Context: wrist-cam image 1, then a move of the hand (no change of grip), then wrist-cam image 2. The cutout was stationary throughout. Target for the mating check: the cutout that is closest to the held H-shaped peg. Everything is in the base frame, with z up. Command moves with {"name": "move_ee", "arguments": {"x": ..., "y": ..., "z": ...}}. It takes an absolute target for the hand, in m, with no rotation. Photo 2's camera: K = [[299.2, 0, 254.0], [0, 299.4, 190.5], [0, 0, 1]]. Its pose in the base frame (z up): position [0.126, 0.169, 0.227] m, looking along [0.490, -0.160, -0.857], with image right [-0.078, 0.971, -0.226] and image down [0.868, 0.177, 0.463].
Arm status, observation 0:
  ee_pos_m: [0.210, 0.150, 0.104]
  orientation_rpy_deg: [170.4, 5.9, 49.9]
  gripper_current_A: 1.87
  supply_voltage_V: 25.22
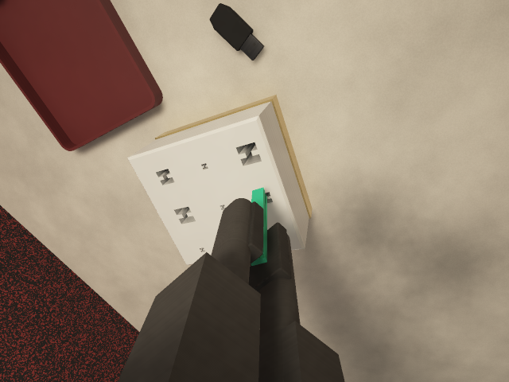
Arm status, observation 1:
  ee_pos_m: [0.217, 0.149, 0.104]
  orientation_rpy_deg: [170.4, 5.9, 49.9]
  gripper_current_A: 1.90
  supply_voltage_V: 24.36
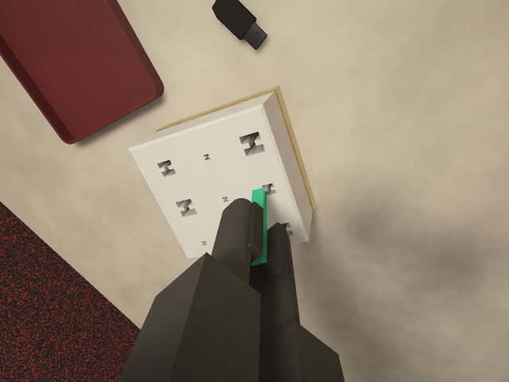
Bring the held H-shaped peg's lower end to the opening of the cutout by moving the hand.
{"name": "move_ee", "arguments": {"x": 0.218, "y": 0.153, "z": 0.095}}
